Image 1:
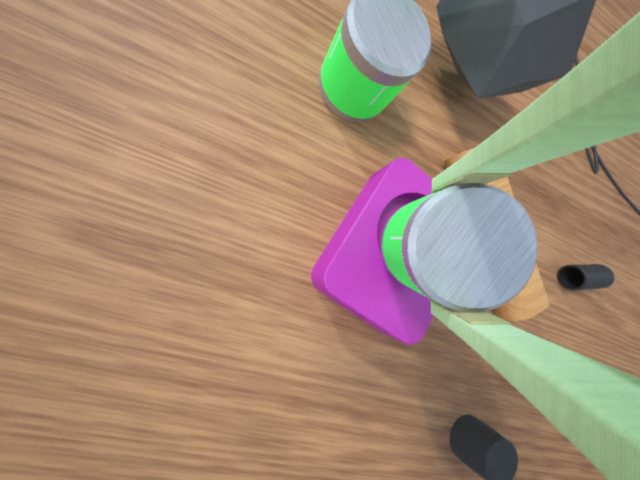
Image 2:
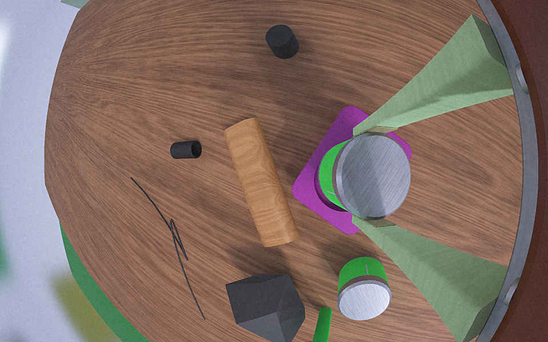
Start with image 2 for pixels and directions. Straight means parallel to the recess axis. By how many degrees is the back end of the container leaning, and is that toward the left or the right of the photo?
17.7°, toward the right.
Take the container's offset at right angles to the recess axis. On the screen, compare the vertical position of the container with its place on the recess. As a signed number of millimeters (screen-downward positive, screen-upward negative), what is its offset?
-5 mm
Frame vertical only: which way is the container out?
Toward the top
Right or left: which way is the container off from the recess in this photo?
It's off to the right.
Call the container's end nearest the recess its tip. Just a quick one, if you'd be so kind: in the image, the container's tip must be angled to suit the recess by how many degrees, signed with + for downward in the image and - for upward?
-5.0°
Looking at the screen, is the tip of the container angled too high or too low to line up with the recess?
Too low
